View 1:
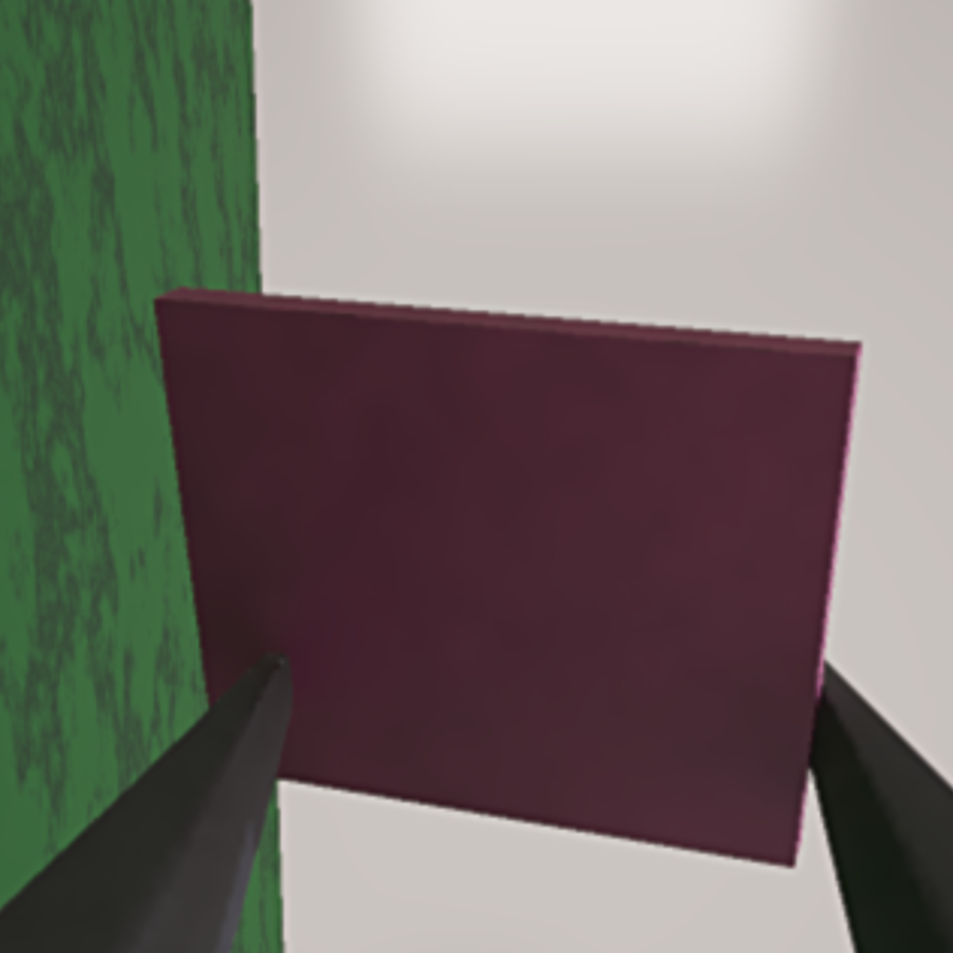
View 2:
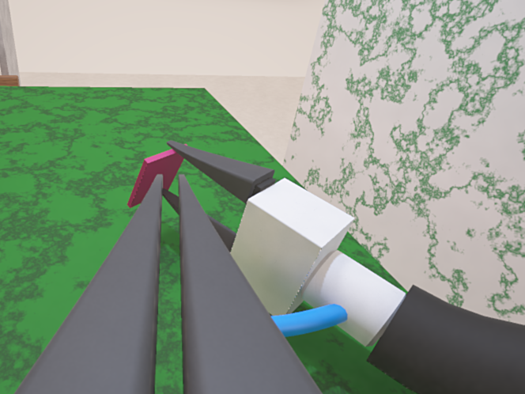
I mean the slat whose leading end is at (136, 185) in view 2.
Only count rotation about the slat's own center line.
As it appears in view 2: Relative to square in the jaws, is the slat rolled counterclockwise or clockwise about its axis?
clockwise
